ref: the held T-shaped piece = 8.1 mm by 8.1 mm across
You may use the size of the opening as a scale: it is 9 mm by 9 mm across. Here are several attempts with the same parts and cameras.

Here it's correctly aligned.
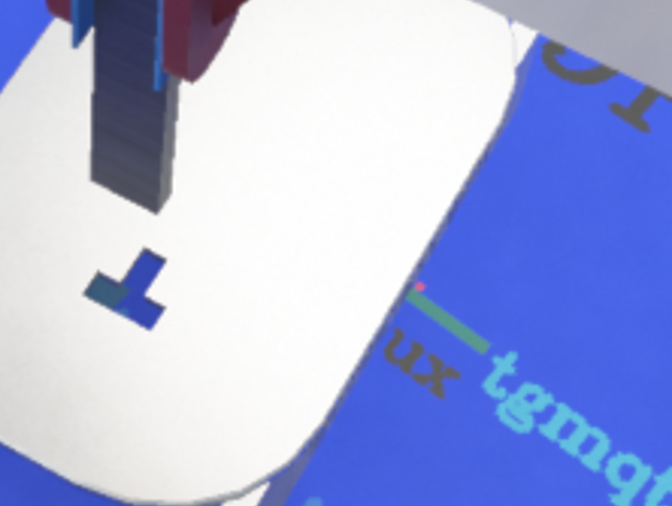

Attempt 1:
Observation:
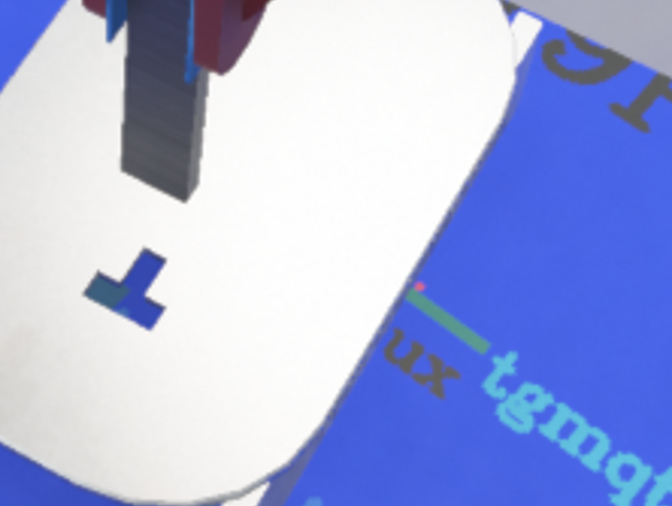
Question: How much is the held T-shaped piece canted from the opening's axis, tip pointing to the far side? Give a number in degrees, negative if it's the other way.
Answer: 0.0
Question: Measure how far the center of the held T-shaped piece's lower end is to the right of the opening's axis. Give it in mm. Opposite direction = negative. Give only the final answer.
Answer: 2.9
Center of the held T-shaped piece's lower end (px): [171, 159]
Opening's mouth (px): [136, 282]
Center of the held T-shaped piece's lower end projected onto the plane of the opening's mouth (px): [165, 238]
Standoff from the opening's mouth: 17.4 mm

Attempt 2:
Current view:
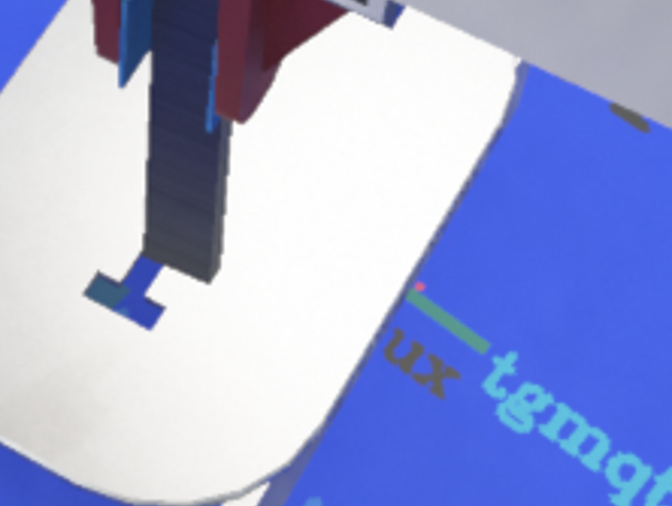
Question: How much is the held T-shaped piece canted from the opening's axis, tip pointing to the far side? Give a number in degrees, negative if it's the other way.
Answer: -10.6
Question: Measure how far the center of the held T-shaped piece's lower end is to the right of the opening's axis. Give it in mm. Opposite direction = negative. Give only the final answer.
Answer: 5.9
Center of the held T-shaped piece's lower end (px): [193, 245]
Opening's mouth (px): [136, 282]
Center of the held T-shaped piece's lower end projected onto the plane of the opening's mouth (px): [188, 296]
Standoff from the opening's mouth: 11.7 mm

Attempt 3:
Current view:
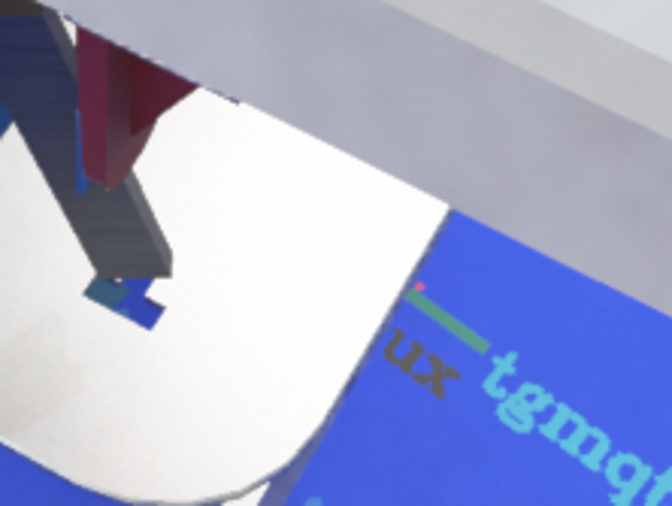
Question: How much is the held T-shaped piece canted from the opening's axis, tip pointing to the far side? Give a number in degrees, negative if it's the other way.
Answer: 3.4
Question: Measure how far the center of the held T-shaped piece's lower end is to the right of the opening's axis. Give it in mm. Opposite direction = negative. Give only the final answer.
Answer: 0.0
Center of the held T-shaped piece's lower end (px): [138, 244]
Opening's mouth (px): [136, 282]
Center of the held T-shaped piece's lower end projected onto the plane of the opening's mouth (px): [136, 282]
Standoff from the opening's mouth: 9.0 mm

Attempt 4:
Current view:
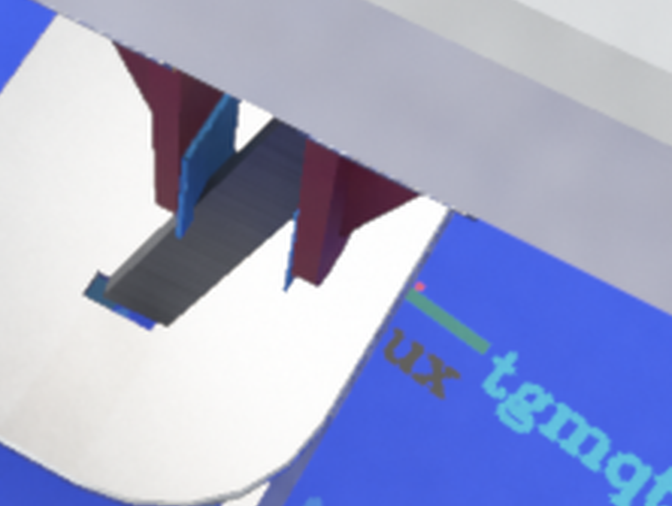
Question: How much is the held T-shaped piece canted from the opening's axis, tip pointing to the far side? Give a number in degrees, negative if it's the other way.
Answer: 8.7
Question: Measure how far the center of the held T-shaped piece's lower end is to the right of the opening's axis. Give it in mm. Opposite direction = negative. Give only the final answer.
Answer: 1.2
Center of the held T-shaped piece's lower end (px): [147, 280]
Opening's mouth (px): [136, 282]
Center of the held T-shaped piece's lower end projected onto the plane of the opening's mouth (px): [146, 288]
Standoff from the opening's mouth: 1.7 mm

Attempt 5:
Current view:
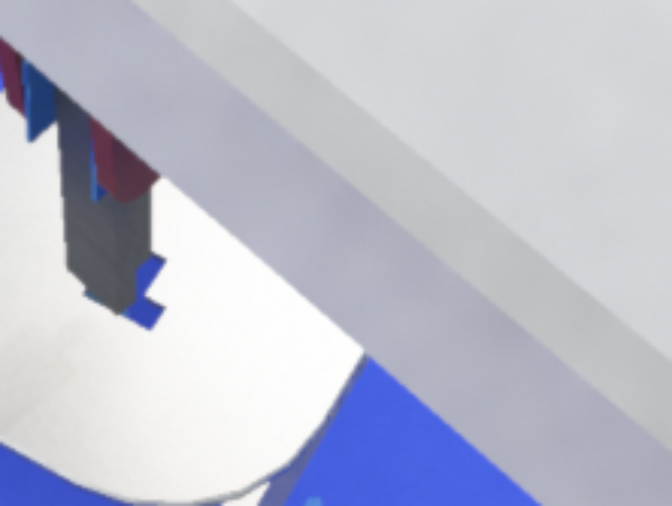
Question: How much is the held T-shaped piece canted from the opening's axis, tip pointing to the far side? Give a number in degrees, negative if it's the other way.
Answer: -1.0
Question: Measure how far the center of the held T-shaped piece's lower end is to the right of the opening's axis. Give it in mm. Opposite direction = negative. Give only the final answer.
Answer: -2.0
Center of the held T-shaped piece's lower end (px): [118, 270]
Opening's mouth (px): [136, 282]
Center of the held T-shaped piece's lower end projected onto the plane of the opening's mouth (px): [117, 296]
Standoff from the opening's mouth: 6.1 mm

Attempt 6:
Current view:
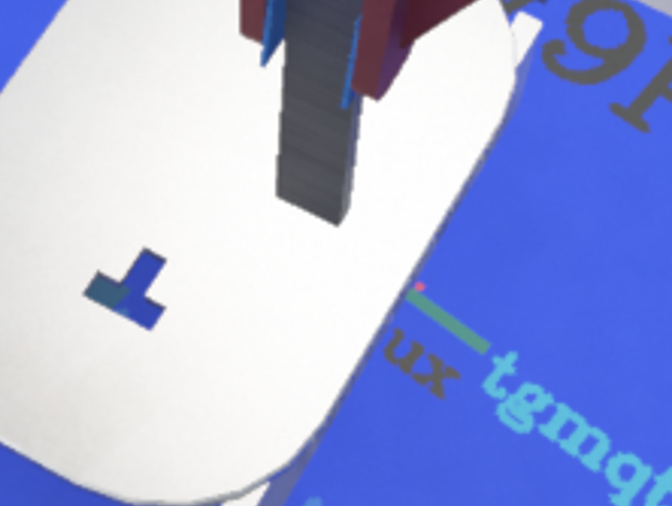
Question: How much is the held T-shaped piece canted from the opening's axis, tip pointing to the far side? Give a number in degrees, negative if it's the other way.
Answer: -0.8
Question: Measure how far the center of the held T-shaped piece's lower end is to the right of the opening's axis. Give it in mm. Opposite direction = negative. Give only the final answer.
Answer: 19.2
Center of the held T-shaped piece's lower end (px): [323, 185]
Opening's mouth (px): [136, 282]
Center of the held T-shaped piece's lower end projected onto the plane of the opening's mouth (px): [316, 223]
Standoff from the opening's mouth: 8.6 mm

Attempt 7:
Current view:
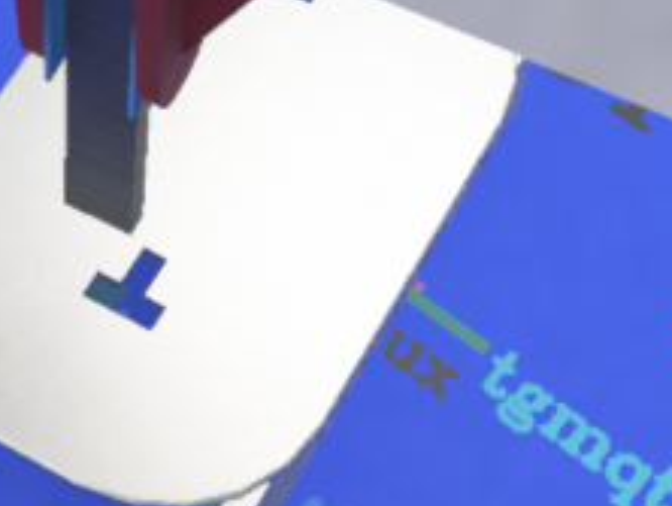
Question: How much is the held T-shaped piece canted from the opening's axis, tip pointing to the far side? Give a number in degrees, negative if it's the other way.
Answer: 0.0
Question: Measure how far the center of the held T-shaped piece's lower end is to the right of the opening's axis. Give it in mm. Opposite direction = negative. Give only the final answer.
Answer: -2.8
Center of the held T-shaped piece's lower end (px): [115, 191]
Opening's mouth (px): [136, 282]
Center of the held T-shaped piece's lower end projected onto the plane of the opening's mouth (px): [112, 259]
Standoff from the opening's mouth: 15.3 mm
